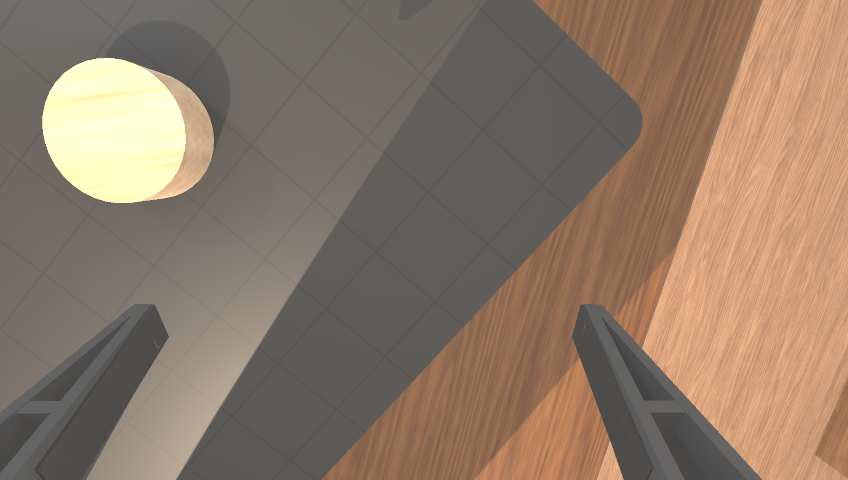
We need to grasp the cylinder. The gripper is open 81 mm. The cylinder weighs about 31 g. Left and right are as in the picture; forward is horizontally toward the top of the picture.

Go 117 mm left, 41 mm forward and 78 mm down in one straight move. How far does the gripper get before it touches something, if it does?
All the way
